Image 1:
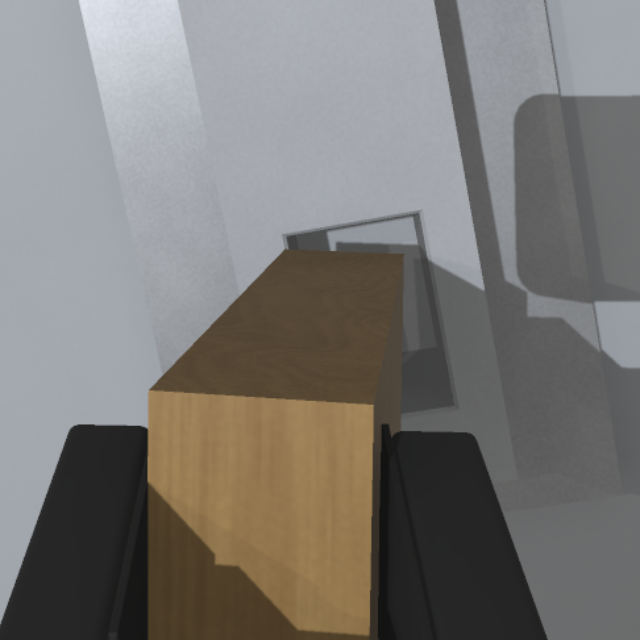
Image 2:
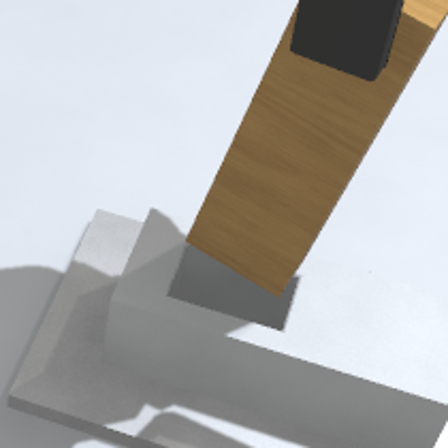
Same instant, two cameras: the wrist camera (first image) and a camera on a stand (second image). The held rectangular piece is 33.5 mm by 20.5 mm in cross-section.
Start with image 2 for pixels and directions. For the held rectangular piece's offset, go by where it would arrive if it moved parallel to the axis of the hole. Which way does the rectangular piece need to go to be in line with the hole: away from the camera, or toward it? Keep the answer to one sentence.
It needs to go toward the camera.
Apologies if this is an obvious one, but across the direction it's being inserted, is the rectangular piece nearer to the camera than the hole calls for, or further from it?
further
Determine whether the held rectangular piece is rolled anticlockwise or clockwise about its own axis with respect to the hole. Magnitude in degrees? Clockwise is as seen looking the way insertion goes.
clockwise, 11°
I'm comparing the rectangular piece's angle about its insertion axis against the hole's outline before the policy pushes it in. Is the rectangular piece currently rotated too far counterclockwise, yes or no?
No.
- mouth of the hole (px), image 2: (234, 285)
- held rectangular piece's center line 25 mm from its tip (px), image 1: (329, 380)
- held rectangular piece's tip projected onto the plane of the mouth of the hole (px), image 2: (238, 273)
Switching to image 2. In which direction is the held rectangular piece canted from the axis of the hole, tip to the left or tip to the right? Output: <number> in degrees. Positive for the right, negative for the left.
-10
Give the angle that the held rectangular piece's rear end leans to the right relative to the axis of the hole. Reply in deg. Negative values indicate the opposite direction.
+10
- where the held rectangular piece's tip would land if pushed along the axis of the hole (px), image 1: (340, 327)
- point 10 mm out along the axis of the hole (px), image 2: (239, 264)
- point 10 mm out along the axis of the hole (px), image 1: (374, 342)
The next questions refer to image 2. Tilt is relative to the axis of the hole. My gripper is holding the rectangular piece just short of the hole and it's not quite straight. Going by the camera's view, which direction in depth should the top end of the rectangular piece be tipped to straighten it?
Toward the camera
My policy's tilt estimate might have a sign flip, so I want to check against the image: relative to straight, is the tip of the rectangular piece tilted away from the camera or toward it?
The tip is tilted toward the camera.
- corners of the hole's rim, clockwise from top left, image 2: (188, 242), (299, 276), (282, 330), (167, 294)
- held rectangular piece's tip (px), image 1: (342, 347)
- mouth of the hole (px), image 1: (371, 322)
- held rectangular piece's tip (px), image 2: (244, 251)
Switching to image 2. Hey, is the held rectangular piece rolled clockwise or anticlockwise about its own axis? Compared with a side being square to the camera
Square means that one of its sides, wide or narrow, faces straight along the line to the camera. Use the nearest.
clockwise
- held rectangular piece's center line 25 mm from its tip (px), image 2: (274, 194)
